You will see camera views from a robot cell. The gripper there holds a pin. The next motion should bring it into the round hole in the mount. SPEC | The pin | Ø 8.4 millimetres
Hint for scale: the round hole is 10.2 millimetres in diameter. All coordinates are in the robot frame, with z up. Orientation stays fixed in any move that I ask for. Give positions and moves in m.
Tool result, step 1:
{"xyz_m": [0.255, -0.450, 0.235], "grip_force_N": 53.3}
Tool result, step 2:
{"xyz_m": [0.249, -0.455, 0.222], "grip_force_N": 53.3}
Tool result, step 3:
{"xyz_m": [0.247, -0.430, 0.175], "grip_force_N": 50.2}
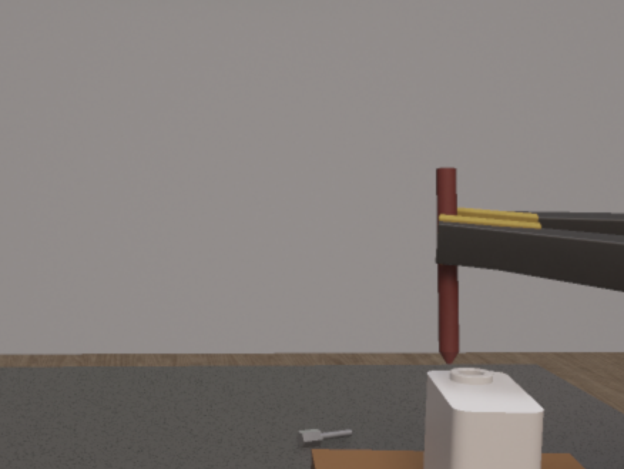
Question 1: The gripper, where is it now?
[0.247, -0.430, 0.175]
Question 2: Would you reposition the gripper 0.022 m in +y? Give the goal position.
[0.247, -0.408, 0.175]
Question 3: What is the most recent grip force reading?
50.2 N
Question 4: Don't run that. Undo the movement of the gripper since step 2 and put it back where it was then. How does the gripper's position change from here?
[0.002, -0.025, 0.047]
